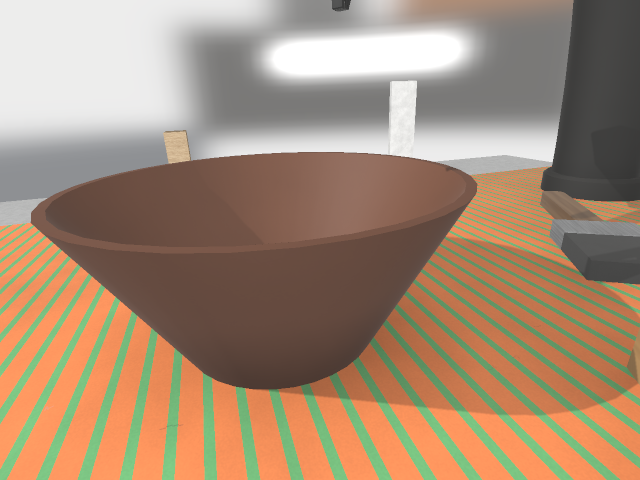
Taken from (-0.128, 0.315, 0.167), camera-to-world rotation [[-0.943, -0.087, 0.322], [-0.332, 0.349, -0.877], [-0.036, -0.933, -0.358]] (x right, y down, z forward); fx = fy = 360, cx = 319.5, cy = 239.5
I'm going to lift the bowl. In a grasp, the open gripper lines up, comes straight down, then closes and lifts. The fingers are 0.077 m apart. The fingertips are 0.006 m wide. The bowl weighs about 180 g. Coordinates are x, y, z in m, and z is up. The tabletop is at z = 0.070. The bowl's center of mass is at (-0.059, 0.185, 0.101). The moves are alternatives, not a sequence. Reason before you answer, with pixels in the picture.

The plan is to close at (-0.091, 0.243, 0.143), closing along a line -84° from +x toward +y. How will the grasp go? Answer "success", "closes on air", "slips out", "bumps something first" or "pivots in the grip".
Open fingertips: (186, 300) and (317, 182)
Their height above the table: 0.073 m
Way in: clear.
Between the pads: nothing. They close 0.003 m short of it.
Answer: closes on air

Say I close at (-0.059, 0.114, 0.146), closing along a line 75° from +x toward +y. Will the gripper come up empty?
Open fingertips: (281, 149) and (357, 134)
Their height above the table: 0.076 m
Way in: clear.
Between the pads: nothing. They close 0.007 m short of it.
Answer: Yes.
